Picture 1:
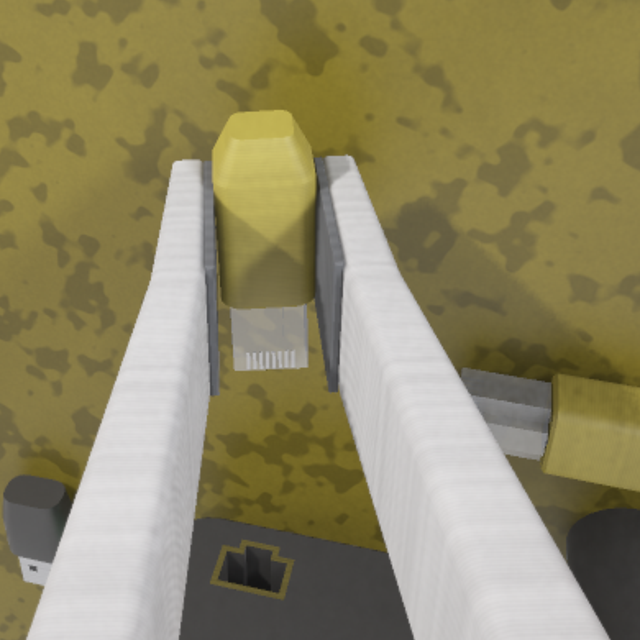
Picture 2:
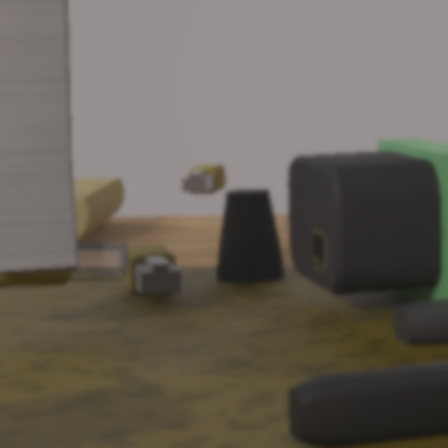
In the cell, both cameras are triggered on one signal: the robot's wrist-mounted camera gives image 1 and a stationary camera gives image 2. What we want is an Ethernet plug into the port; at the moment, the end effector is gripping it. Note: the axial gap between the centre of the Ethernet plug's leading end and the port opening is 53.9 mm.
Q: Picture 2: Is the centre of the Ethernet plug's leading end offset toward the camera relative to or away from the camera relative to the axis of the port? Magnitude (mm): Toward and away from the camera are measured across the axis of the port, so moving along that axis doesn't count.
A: away, 3.3 mm
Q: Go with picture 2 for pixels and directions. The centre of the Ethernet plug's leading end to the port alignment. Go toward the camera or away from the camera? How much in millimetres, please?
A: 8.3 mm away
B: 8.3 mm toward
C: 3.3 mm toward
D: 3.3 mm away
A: C
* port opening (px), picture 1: x=252, y=571
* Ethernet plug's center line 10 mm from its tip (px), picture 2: x=86, y=259
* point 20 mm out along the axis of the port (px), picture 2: x=248, y=251
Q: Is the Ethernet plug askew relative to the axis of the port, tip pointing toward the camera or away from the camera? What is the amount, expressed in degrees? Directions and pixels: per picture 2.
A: away, 1°
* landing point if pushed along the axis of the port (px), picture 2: x=315, y=245
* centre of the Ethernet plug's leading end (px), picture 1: x=269, y=356
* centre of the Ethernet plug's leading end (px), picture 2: x=123, y=258
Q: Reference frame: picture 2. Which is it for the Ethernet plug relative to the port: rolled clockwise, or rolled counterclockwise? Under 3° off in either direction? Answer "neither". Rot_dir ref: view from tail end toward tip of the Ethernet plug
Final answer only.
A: counterclockwise
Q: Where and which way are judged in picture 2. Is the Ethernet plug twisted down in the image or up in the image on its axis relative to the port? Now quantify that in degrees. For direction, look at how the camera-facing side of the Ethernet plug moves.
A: up, 17°
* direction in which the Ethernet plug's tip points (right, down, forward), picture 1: [0.06, 0.82, 0.56]
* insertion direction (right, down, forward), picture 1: [0.03, 0.85, 0.53]
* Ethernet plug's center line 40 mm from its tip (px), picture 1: x=261, y=141
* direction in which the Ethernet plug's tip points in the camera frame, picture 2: [0.96, 0.01, 0.29]
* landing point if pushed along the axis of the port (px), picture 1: x=269, y=575
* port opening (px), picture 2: x=318, y=246
